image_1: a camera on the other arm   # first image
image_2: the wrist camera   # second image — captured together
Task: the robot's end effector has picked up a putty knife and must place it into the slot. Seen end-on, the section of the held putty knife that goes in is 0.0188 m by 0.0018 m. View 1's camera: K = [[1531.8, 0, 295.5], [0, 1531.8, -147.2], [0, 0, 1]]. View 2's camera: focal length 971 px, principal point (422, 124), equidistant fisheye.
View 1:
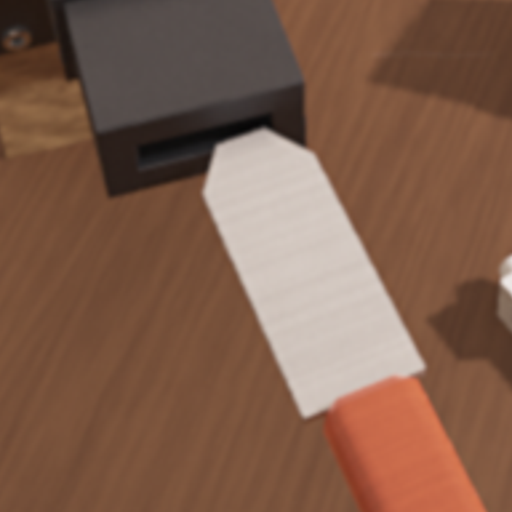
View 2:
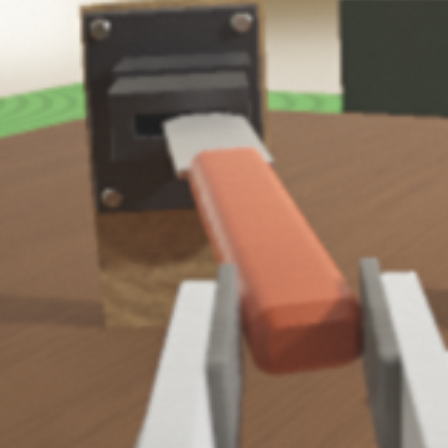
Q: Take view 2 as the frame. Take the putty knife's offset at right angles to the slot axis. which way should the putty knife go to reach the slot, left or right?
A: left
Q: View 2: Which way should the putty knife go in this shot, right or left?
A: It should go left.
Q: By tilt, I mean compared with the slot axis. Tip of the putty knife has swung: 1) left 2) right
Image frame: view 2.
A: 1
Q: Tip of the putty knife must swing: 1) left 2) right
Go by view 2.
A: 2
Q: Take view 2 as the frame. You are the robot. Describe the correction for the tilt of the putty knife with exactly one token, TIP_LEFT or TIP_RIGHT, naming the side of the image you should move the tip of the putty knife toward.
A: TIP_RIGHT
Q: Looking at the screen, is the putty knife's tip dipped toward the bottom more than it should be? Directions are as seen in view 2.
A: No
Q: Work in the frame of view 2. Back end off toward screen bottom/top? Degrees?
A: Toward screen bottom, 4°
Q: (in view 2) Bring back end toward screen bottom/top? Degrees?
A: Toward screen top, 4°
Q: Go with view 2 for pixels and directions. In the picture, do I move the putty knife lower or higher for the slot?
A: Move it lower in the picture.
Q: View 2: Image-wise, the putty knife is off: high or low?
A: High
